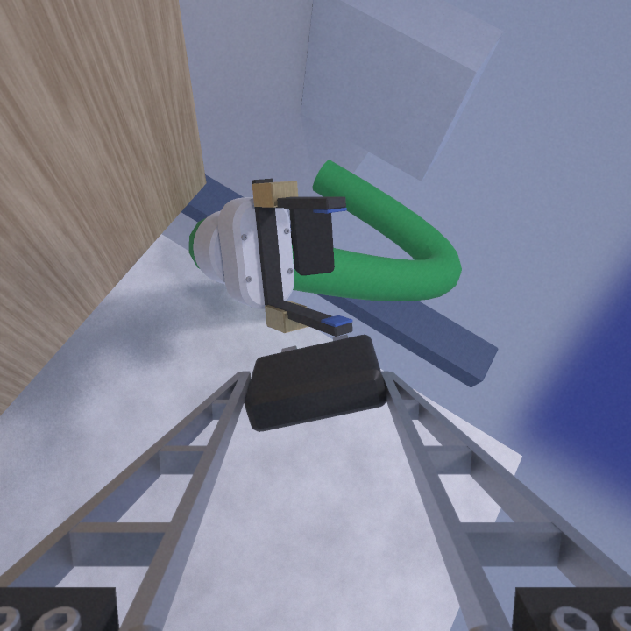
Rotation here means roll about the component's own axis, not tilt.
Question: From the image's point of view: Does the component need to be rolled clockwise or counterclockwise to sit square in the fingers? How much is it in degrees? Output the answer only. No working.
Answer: Clockwise, 13°
